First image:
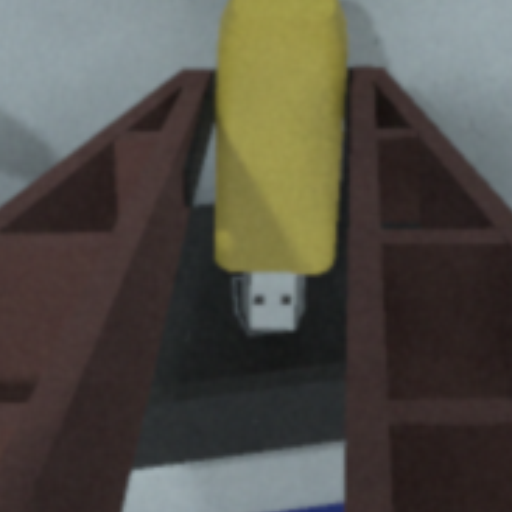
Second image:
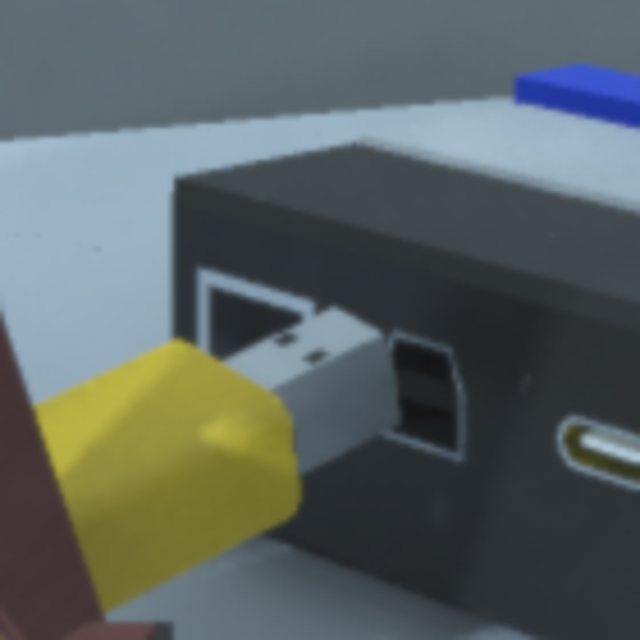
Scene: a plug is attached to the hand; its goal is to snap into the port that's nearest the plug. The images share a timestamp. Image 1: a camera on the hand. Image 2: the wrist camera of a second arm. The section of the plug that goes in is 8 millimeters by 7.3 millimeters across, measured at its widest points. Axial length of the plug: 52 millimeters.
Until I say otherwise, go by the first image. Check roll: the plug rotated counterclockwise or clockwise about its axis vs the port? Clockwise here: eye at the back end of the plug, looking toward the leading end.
clockwise
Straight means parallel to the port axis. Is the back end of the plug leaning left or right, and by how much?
Right, 3°
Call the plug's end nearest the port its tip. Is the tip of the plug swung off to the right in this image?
No.
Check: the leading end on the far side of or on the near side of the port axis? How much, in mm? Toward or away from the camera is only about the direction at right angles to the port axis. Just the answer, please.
near side, 4 mm
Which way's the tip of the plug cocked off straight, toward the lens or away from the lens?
Toward
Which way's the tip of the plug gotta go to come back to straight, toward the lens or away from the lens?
Away
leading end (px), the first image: (272, 307)
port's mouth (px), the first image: (269, 302)
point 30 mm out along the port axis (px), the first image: (264, 183)
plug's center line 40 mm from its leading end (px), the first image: (281, 75)
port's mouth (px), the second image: (421, 393)
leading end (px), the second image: (364, 361)
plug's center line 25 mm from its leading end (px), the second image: (89, 497)
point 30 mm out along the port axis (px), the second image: (106, 478)
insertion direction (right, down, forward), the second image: [0.69, -0.11, 0.71]
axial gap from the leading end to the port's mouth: 6 mm
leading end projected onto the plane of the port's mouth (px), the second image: (420, 346)
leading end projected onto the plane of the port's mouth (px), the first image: (273, 327)
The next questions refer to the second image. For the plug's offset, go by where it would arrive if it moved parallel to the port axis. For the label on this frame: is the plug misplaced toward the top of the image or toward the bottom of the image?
Top
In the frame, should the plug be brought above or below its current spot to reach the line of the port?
Below
